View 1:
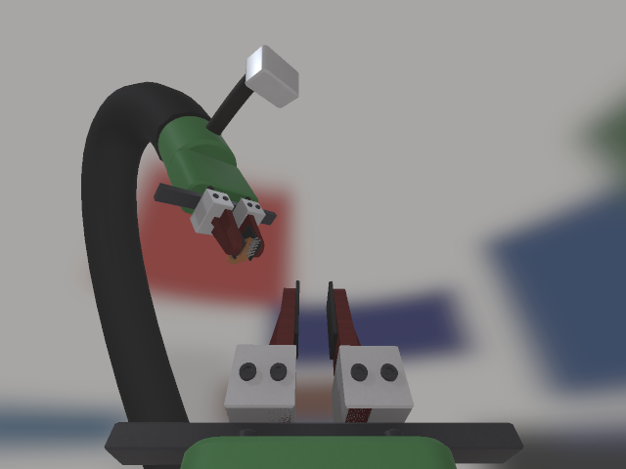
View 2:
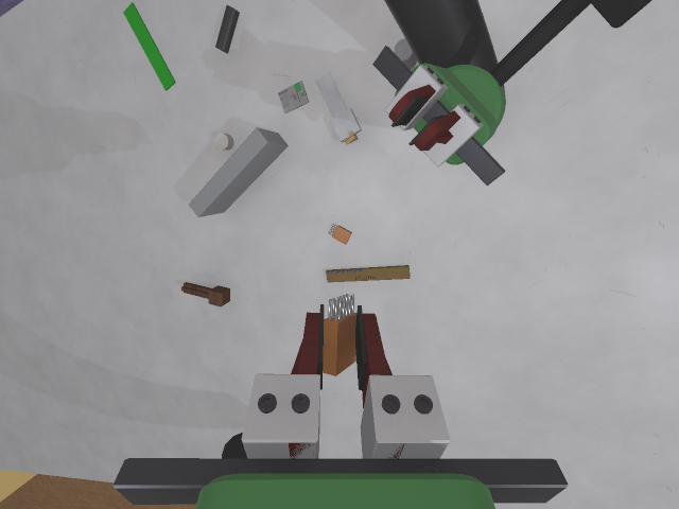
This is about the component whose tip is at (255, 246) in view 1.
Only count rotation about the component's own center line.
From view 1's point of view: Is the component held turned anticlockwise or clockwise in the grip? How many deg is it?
Clockwise, 31°
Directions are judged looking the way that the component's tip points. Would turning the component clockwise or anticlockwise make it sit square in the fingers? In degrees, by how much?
Clockwise, 31°
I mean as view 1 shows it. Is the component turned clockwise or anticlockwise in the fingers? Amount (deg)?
Clockwise, 31°
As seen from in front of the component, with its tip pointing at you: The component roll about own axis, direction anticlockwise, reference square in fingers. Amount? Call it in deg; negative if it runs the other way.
-31
